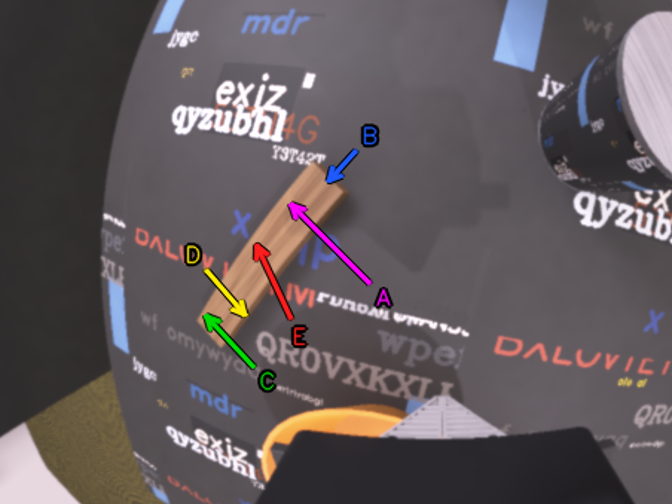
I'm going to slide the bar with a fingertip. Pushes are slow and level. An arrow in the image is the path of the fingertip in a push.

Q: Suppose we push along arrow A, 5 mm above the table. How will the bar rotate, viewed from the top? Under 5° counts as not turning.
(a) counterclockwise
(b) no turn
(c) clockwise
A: a
